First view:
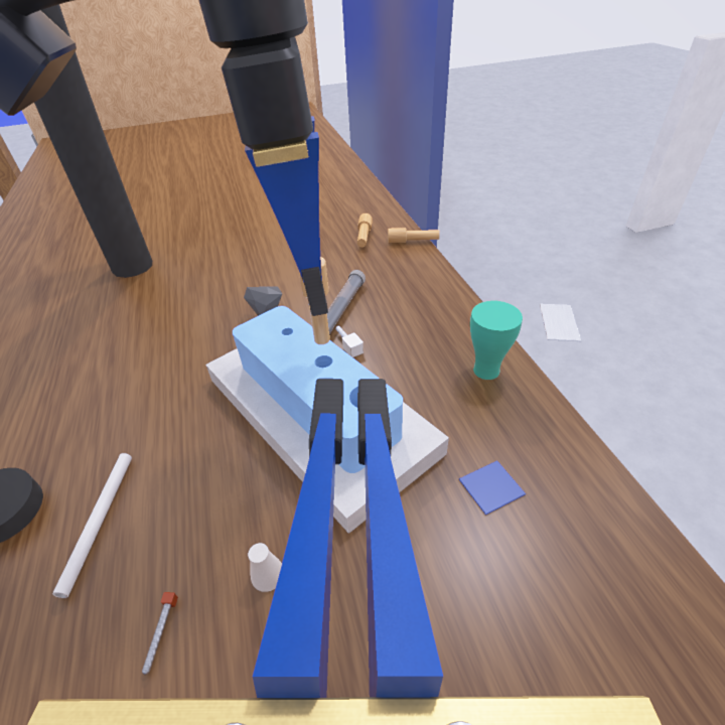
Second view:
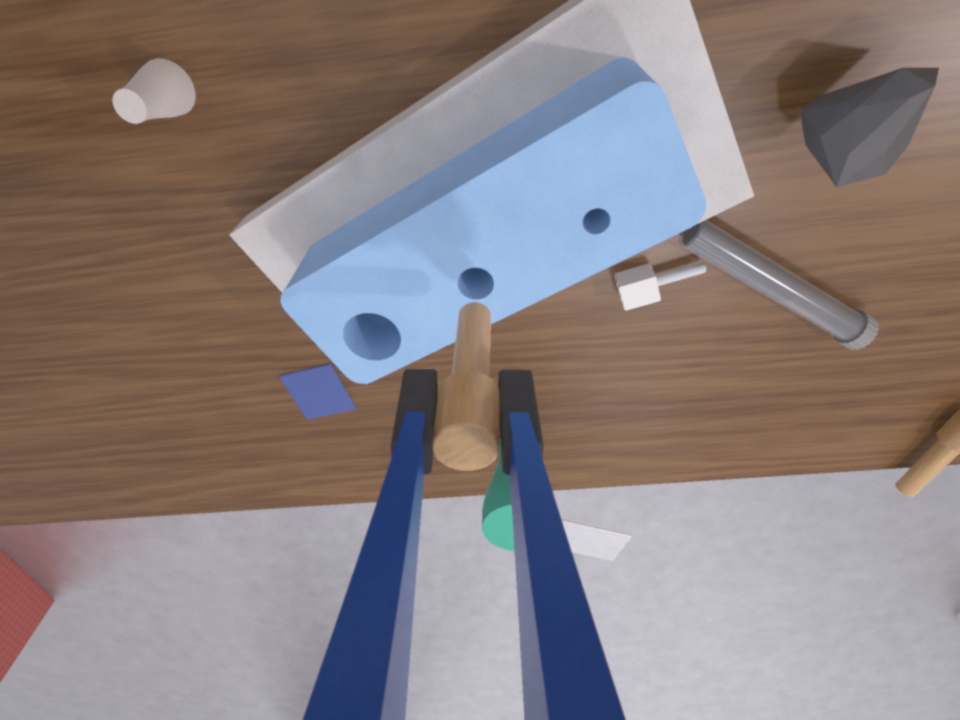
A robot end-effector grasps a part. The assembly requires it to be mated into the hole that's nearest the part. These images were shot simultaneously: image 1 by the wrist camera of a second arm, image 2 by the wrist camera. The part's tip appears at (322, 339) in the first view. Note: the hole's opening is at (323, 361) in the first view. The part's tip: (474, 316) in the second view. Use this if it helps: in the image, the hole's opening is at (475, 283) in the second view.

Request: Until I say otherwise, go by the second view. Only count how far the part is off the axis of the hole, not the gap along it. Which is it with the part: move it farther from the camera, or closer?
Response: Move it closer to the camera, 1.0 mm.

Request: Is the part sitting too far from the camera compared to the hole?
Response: Yes

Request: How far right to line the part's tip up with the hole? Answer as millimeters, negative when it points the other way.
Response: -0.5
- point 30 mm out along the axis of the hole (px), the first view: (319, 329)
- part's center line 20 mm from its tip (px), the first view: (319, 317)
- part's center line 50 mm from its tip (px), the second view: (467, 416)
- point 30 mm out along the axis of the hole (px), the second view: (472, 329)
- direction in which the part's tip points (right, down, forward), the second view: [0.03, -0.60, 0.80]
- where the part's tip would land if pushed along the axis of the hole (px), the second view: (476, 286)
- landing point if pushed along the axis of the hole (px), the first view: (324, 360)
